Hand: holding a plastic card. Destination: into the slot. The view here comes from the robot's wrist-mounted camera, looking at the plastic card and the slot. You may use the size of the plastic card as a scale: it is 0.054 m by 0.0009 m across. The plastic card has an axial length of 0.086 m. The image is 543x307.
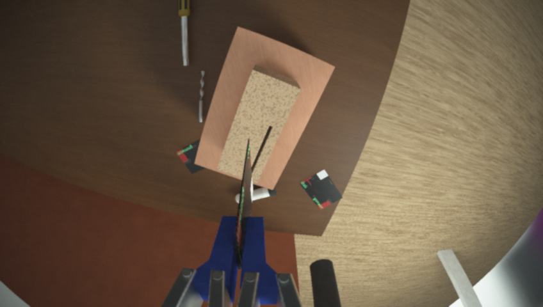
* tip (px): x=250, y=166
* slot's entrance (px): x=259, y=151
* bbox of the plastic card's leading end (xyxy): [248, 139, 252, 188]
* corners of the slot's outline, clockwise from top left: x=269, y=125, x=272, y=126, x=251, y=173, x=248, y=173
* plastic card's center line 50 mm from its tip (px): x=245, y=213
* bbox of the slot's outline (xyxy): [248, 125, 272, 173]
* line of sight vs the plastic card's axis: 39°
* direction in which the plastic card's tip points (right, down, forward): [0.00, -0.58, 0.81]
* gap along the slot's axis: 34.2 mm
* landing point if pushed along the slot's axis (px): x=253, y=146
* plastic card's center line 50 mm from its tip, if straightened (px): x=244, y=207

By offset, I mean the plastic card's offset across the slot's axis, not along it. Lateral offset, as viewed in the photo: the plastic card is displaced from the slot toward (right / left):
Left

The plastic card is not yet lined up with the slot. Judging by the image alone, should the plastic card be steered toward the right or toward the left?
Toward the right

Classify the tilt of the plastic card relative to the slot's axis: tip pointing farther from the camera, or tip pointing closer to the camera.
closer

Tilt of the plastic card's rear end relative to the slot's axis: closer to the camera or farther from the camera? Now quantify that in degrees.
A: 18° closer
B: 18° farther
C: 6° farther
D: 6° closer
C

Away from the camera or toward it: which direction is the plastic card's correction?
Away from the camera.

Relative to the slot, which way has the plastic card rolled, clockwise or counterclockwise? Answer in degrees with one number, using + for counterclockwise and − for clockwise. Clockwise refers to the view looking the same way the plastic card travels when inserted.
22
